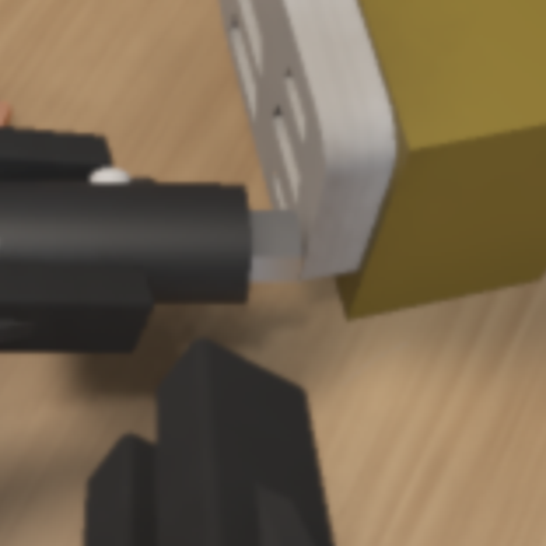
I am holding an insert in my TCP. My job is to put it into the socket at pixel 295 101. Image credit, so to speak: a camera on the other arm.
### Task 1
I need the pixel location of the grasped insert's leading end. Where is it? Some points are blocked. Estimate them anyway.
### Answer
[298, 243]
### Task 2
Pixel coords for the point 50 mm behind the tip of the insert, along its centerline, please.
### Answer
[16, 241]
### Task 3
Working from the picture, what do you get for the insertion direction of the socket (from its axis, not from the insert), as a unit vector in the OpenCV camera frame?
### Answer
[0.97, -0.19, 0.14]
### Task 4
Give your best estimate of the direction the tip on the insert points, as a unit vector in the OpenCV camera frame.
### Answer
[0.99, 0.01, 0.12]
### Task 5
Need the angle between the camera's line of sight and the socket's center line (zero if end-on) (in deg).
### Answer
79°
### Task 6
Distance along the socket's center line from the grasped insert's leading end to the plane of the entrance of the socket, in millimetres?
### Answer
1.8 mm
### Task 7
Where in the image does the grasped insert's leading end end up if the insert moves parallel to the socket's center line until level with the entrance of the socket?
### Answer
[307, 241]
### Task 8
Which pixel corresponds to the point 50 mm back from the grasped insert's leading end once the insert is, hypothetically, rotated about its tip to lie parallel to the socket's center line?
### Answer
[21, 298]
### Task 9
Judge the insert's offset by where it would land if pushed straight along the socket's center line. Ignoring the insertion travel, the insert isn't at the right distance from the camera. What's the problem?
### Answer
It's too far from the camera.
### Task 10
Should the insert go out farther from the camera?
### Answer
No
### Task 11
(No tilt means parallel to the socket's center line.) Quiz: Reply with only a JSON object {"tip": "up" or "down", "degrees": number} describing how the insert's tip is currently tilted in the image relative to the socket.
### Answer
{"tip": "down", "degrees": 12}
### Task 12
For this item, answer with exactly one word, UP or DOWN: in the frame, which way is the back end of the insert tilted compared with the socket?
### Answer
UP
